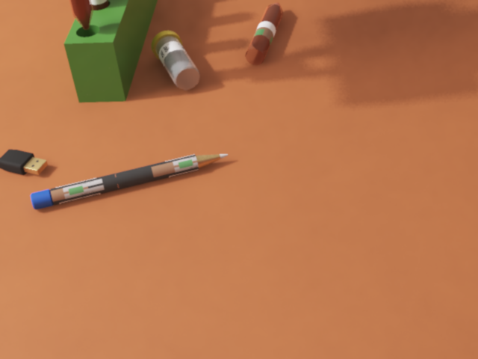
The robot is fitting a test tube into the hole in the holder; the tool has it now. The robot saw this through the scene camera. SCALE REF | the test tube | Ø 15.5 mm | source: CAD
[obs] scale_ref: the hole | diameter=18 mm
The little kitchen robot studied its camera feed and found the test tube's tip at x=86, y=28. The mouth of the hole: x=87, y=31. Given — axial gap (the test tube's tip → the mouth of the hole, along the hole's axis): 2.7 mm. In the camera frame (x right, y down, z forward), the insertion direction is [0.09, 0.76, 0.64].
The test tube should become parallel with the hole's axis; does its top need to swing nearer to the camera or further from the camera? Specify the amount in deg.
0°
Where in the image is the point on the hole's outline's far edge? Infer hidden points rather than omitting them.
x=86, y=25
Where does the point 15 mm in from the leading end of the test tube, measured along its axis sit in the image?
x=82, y=10
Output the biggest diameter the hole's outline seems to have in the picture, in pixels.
24
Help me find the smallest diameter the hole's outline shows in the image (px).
12
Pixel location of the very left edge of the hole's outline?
x=76, y=33
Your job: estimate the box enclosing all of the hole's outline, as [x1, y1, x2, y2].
[76, 24, 99, 37]
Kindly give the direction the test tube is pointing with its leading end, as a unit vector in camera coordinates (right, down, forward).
[0.09, 0.76, 0.64]
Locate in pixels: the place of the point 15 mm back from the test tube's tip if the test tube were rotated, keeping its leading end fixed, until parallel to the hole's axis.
x=82, y=10
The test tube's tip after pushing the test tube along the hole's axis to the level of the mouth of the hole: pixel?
x=87, y=31
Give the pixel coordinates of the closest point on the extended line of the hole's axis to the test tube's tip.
x=87, y=27
